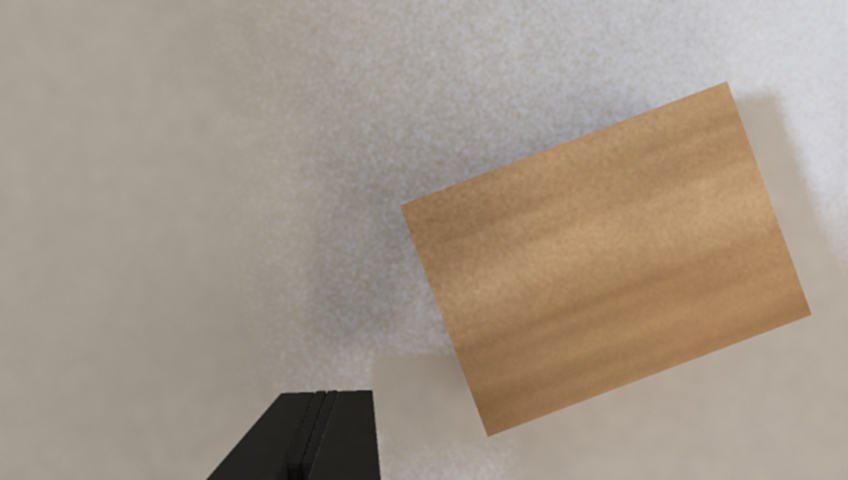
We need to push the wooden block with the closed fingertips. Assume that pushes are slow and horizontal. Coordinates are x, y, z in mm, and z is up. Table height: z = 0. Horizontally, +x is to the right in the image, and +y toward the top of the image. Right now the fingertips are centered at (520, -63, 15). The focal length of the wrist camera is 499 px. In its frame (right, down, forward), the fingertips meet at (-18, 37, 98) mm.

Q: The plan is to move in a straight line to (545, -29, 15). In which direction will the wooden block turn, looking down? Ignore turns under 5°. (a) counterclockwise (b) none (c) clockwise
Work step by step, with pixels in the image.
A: The push goes from (330, 428) to (458, 253).
In the image, it goes mostly up.
The center of mass is at (583, 256). Projected to the push's height, it's at (589, 257).
The push's line passes left of the center of mass.
Pushing up, left of the center of mass, turns it clockwise.
Answer: c

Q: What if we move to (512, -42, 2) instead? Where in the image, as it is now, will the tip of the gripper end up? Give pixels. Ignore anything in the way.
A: (305, 309)

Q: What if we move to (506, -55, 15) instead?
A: (259, 387)

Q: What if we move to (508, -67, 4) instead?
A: (287, 428)

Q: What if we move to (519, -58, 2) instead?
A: (336, 382)
